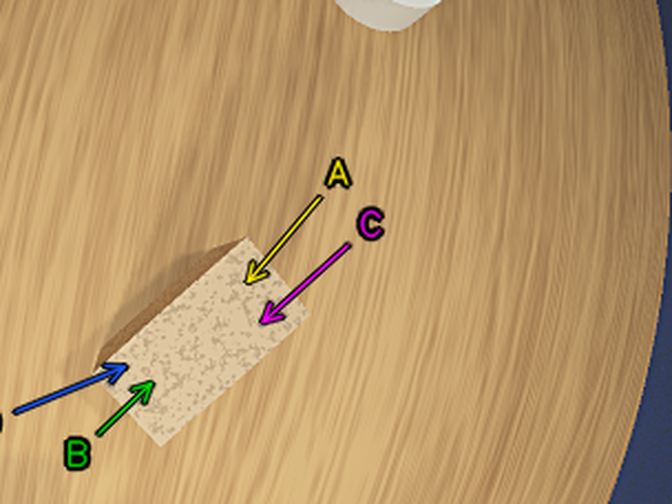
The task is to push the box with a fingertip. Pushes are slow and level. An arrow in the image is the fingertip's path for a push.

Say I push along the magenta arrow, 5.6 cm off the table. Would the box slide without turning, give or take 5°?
No.
